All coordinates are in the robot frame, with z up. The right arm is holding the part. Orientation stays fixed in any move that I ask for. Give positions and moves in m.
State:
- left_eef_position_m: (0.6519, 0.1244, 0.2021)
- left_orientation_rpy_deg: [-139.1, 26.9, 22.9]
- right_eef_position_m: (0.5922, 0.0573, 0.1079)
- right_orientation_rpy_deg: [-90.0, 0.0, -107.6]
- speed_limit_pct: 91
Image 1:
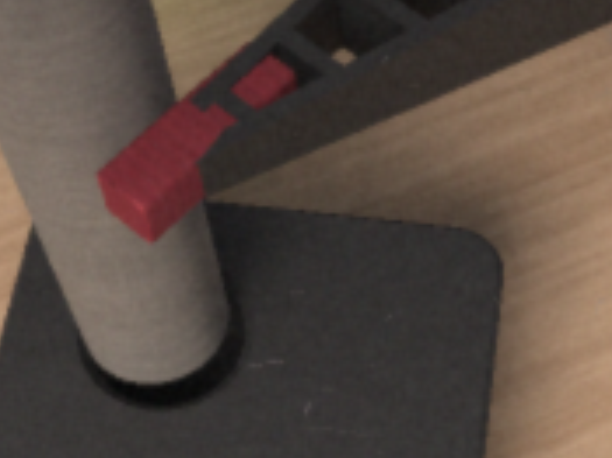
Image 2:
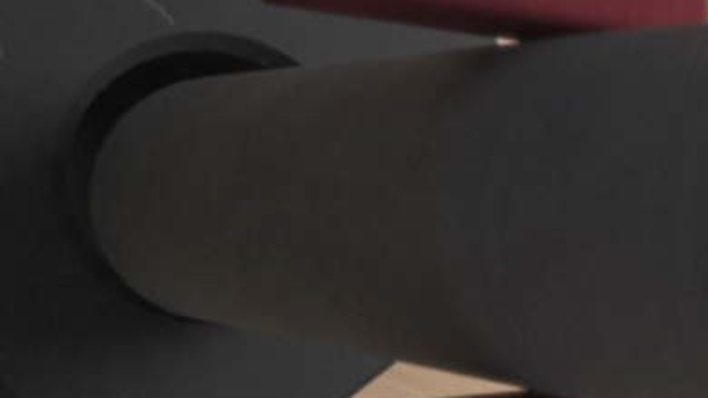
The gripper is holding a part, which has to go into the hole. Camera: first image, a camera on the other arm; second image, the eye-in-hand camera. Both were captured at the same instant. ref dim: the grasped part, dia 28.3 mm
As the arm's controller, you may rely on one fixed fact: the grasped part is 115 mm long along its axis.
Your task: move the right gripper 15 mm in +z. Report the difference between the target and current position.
(0.0000, 0.0000, 0.0150)
